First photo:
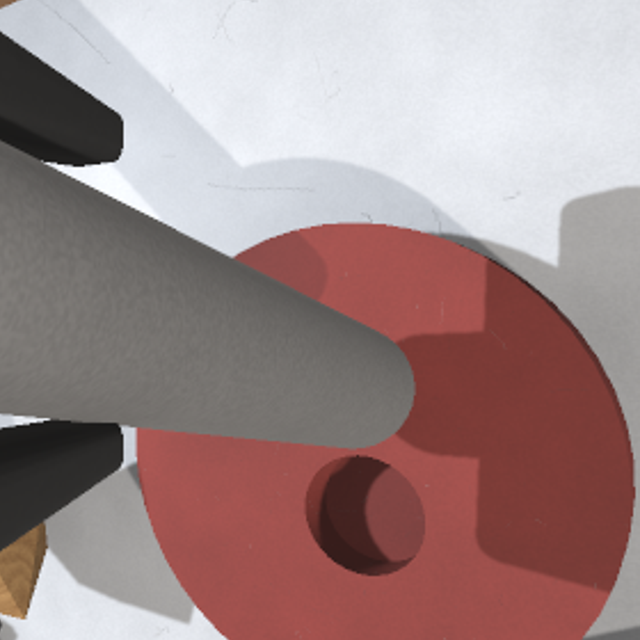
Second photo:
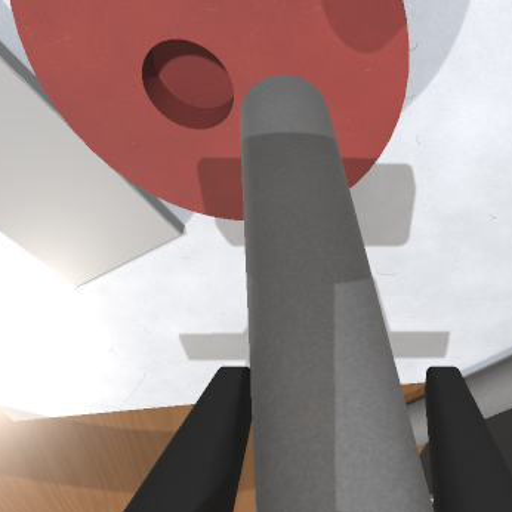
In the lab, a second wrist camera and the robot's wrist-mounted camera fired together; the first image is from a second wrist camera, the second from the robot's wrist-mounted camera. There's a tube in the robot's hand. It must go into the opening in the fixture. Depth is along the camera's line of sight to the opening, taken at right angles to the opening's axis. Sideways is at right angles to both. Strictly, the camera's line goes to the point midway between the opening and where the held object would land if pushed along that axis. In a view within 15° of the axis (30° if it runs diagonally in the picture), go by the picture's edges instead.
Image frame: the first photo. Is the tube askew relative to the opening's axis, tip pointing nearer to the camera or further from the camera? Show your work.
Tip at (349, 386)
50 mm back along its center line: (249, 357)
If it were straight, that would be at (246, 403)
The difference has a component of 20.0 px nearer to the camera
At about 5.91 px/mm, that's 20.0 / 5.91 = 3.4 mm
Its rear end leans asin(3.4 / 50) = 4° that way, so its tip points further from the camera
Answer: Further

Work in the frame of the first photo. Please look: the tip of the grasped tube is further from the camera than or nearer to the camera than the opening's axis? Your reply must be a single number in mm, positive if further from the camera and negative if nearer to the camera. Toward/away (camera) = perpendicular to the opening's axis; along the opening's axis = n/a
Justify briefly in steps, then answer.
The first photo: tip at (349, 386), opening at (362, 515)
The second photo: tip at (285, 121), opening at (188, 87)
Let g be the gap along the axis, d the offset away from the first photo's camera, and s the offset downward in the first photo
s ≈ -25.5 mm
In the first photo it looks -12.6 mm out along the axis: 0.35 g + 0.92 d + 0.17 s = -12.6
In the second photo it looks -5.3 mm out along the axis: 0.48 g - 0.41 d + 0.78 s = -5.3
Solving: g = 17.1 mm, d = -15.5 mm
Answer: -15.5

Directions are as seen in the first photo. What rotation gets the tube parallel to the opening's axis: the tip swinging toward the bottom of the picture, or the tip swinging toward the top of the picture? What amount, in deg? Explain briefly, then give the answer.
Tip at (349, 386)
50 mm back along its center line: (249, 357)
If it were straight, that would be at (246, 403)
The difference has a component of 41.6 px toward the top of the picture
At about 6.43 px/mm, that's 41.6 / 6.43 = 6.5 mm
Its rear end leans asin(6.5 / 50) = 7° that way, so its tip points toward the bottom of the picture
Answer: Up, 7 deg

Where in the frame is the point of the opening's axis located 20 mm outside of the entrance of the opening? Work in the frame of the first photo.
(332, 532)

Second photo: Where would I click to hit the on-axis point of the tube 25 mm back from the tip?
(293, 170)

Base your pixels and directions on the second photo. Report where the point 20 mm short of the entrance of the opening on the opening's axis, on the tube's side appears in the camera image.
(175, 120)

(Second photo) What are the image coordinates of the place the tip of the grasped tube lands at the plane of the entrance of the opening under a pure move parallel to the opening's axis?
(289, 92)

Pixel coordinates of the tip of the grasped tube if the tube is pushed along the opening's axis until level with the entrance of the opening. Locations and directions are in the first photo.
(374, 382)

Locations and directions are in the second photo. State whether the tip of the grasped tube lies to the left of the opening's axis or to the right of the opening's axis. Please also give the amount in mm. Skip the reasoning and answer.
Right, 27.8 mm

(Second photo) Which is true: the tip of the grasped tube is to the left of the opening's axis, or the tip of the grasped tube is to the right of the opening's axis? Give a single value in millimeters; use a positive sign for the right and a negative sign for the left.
+27.8
